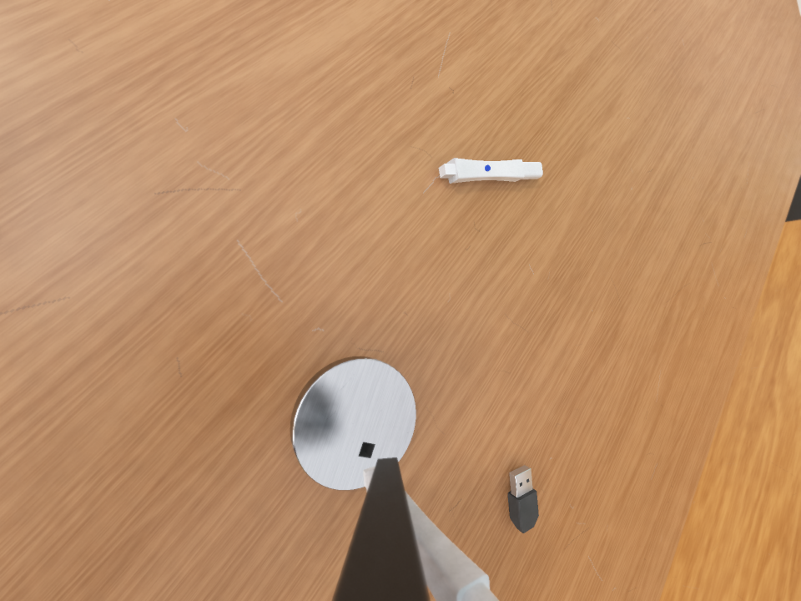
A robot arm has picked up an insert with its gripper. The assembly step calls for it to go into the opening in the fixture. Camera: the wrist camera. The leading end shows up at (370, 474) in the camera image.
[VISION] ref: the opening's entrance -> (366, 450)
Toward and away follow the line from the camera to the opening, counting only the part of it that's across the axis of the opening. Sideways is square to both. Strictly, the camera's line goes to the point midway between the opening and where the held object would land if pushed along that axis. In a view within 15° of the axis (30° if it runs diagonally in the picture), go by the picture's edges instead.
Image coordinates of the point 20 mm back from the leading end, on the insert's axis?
(398, 510)
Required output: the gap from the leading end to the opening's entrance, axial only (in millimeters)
23 mm
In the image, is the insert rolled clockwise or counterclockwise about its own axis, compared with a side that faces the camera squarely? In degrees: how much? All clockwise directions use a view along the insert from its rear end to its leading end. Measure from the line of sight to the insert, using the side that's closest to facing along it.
clockwise, 31°
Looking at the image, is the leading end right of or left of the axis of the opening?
left
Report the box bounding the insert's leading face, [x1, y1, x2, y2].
[362, 464, 378, 484]
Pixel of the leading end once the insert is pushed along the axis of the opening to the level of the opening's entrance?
(348, 446)
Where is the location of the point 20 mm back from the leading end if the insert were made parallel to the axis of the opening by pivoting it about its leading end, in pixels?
(398, 510)
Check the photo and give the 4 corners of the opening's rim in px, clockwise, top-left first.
(363, 442), (374, 444), (370, 457), (358, 455)
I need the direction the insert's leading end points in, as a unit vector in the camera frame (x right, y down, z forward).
[-0.46, 0.01, 0.89]
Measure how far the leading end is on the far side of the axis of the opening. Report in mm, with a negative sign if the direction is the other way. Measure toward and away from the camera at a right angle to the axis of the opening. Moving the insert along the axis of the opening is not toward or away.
-7
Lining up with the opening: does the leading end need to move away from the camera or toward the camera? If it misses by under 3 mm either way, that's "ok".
away
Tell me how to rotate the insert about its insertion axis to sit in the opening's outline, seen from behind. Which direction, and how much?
Clockwise, 25 degrees
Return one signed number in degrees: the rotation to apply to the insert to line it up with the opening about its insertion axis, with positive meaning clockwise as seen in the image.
25
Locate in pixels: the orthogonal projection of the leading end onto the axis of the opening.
(392, 478)
